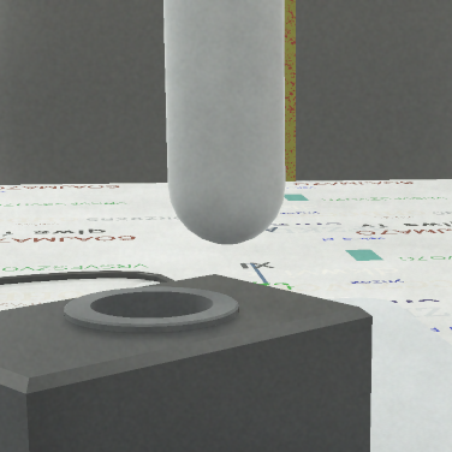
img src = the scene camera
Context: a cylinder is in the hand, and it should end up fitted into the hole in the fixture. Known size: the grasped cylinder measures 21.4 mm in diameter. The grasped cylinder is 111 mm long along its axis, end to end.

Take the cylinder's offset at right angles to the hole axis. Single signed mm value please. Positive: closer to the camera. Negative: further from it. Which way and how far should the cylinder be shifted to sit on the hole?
10.3
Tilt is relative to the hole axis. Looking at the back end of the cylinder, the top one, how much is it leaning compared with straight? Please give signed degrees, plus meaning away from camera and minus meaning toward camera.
+4°
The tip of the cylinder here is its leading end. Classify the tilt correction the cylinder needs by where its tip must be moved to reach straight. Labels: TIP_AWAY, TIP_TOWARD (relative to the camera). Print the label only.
TIP_AWAY
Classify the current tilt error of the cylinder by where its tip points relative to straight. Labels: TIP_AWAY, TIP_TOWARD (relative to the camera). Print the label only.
TIP_TOWARD
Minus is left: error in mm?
13.8 mm
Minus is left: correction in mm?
-13.8 mm
